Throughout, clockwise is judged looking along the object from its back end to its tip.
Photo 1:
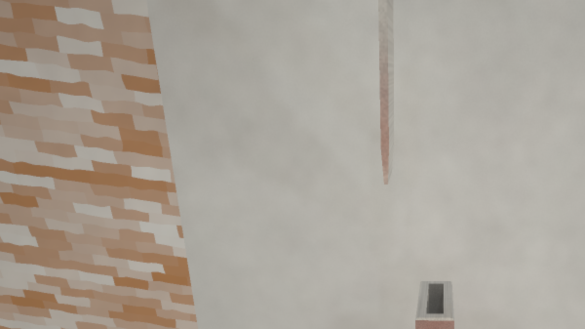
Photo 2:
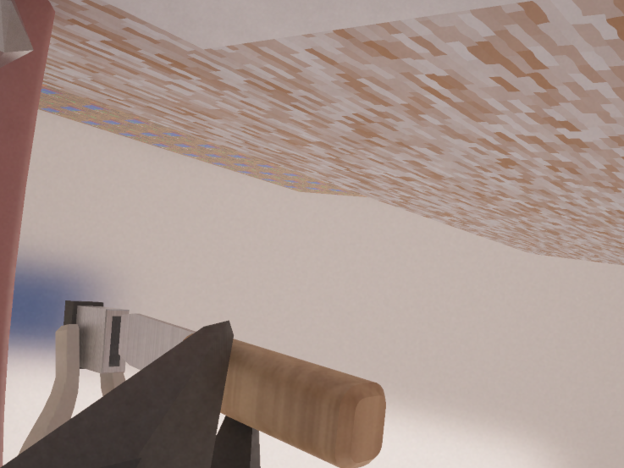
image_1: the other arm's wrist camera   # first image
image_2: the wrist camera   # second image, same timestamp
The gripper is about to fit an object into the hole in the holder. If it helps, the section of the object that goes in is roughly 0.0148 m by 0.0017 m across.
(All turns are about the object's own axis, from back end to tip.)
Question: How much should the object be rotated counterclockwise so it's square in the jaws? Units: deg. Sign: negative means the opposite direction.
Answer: 22
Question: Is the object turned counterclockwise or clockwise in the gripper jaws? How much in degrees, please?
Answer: Clockwise, 22°
